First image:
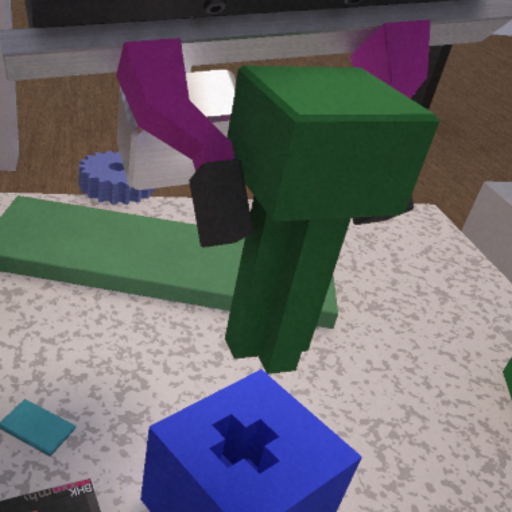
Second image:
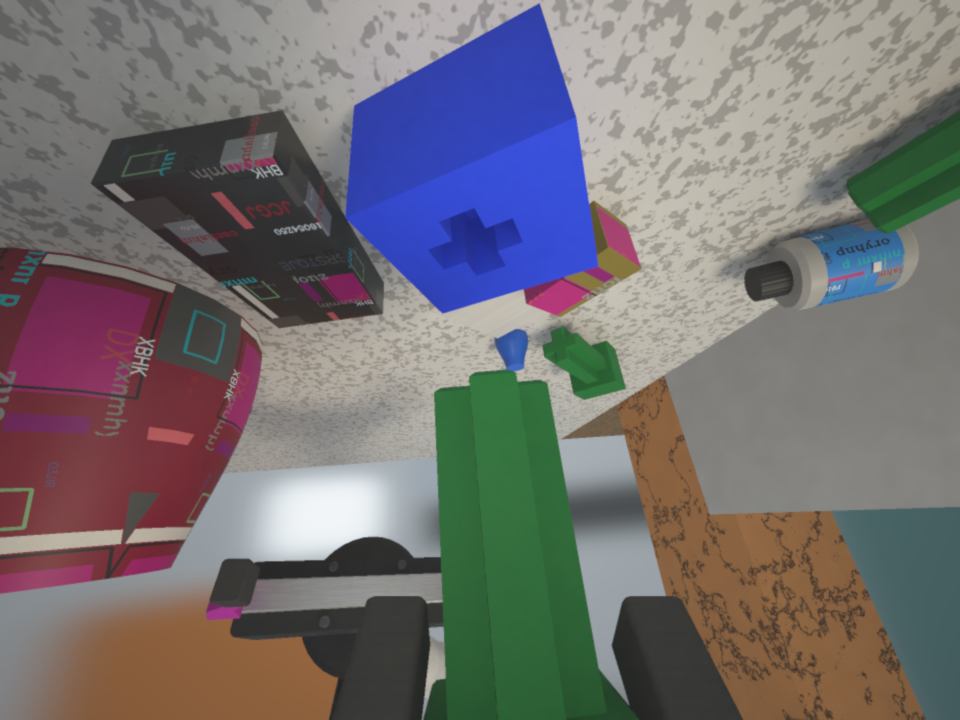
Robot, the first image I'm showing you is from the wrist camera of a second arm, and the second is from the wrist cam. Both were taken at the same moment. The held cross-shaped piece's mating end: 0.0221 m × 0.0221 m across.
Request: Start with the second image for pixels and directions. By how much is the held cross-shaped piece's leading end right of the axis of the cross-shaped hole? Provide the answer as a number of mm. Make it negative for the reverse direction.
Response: 0

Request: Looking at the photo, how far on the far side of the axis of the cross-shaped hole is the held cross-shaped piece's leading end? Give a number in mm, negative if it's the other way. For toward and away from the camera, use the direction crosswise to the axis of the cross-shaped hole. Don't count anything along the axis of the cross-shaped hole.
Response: -2

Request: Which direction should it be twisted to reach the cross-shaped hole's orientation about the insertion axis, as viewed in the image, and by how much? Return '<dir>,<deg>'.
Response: counterclockwise,23

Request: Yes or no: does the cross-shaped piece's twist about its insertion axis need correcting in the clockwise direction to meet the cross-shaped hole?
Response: No

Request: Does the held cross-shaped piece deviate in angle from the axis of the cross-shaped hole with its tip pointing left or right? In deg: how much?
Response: 0°

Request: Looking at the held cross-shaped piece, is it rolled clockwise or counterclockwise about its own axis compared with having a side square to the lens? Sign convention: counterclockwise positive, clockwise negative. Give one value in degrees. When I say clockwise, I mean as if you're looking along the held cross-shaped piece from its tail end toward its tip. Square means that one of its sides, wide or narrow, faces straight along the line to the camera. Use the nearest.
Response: -4
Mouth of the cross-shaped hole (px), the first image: (244, 442)
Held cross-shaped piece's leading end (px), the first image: (265, 348)
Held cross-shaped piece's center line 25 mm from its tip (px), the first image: (284, 275)
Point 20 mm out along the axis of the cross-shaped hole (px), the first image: (256, 399)
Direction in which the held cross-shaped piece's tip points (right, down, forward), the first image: [-0.09, 0.79, 0.60]
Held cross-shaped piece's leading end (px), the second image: (489, 388)
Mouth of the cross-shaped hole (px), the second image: (475, 246)
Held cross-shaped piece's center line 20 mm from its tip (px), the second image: (500, 492)
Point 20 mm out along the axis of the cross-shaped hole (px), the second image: (483, 313)
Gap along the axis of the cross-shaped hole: 39 mm
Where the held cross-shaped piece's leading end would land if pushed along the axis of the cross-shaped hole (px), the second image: (473, 241)
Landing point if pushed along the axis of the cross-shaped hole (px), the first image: (241, 438)

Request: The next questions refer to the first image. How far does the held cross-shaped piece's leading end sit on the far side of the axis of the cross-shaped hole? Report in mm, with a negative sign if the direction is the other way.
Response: 1

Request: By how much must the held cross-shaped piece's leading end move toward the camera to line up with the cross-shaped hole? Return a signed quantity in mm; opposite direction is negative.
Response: 1
